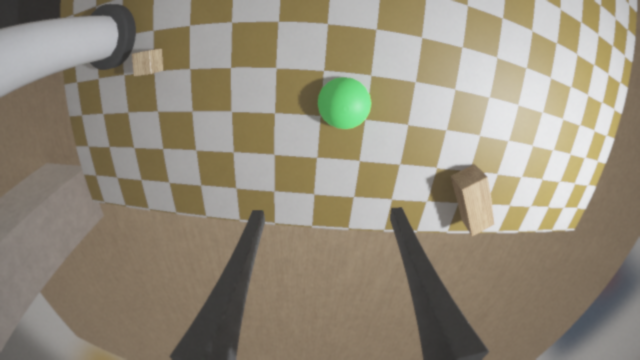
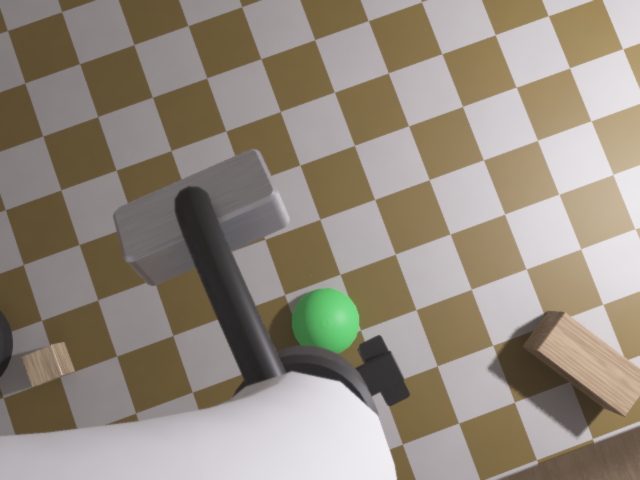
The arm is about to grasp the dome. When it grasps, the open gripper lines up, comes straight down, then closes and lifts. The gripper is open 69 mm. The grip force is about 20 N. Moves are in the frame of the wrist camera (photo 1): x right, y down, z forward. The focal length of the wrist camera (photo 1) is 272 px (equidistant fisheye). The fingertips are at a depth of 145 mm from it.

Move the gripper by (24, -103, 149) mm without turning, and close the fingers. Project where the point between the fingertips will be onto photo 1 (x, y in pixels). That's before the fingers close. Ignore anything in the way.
(344, 104)

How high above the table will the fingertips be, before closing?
10 mm

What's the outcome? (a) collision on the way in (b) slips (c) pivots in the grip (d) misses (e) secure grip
e

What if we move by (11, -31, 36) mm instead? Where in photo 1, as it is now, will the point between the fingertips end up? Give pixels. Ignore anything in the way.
(341, 162)

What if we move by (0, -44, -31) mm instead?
(329, 122)

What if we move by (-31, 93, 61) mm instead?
(287, 313)

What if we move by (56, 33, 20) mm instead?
(411, 259)

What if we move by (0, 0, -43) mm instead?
(330, 229)

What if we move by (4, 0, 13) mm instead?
(334, 212)

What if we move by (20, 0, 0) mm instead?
(363, 214)

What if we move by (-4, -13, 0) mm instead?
(320, 190)
